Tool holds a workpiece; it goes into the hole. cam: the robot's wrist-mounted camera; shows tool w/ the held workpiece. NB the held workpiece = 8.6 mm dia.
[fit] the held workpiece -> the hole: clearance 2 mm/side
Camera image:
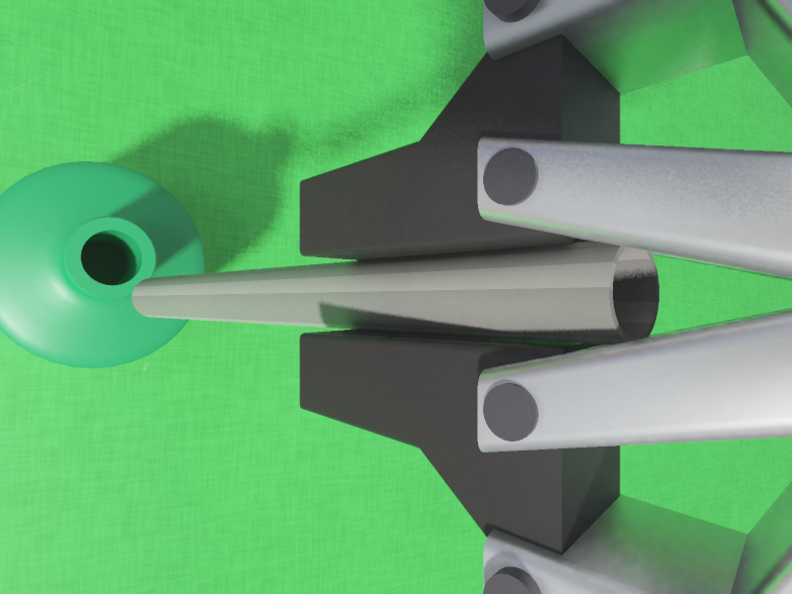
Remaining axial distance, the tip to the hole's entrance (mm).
Can't tell exactly from nearly end-on: probably 5 to 21 mm. A side view would help.
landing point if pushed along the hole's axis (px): (144, 297)
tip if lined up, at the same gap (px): (117, 254)
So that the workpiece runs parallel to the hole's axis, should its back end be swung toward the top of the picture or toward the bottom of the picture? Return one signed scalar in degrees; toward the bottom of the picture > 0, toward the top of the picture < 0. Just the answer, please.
0
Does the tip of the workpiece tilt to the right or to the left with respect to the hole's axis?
left
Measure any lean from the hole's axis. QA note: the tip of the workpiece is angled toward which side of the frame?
Left
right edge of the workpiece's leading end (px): (172, 297)
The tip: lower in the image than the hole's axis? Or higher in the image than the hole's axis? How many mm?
lower, 9.0 mm
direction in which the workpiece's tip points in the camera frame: [-0.67, 0.01, 0.74]
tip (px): (152, 297)
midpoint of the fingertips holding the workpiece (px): (350, 294)
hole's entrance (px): (112, 257)
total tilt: 11°
